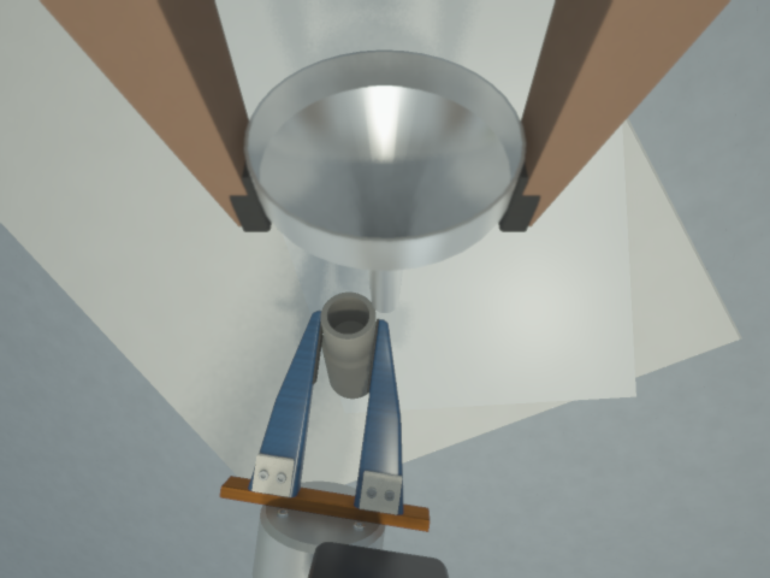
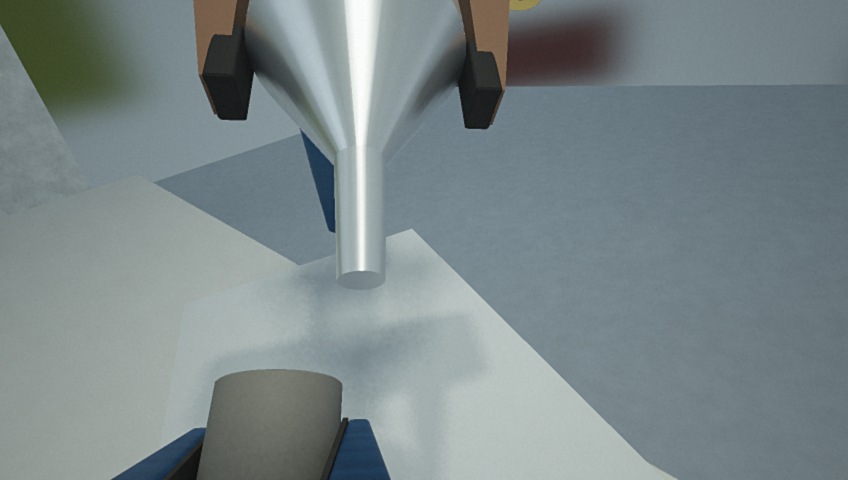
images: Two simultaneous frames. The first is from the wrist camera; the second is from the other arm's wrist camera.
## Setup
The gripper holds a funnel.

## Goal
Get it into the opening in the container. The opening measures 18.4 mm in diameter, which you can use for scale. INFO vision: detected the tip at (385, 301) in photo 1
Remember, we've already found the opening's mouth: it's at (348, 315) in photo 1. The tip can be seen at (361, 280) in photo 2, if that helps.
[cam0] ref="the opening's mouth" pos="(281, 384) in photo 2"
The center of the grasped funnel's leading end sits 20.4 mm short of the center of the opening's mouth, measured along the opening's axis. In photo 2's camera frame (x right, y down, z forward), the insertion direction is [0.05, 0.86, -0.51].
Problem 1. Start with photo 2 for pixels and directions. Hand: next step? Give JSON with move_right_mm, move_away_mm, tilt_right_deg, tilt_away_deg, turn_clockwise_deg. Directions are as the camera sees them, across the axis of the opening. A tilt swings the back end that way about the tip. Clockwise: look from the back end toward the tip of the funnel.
{"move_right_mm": -14.7, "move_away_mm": 6.3, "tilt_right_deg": 2, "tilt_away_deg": 2, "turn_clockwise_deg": 0}
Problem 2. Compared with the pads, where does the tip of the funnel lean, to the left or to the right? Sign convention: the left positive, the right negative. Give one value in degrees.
0
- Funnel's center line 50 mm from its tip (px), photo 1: (385, 216)
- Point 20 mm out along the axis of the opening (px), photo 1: (346, 290)
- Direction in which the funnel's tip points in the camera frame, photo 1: [0.00, 0.51, 0.86]
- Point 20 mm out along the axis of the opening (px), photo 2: (291, 290)
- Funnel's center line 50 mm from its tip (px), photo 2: (359, 110)
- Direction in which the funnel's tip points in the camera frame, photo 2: [0.08, 0.88, -0.47]
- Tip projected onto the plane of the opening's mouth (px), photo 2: (358, 376)
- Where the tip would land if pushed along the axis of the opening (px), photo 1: (383, 325)
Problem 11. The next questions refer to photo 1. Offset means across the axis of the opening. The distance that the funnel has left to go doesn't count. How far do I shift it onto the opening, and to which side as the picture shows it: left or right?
15 mm to the left
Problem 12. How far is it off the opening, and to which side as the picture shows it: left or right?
15 mm to the right
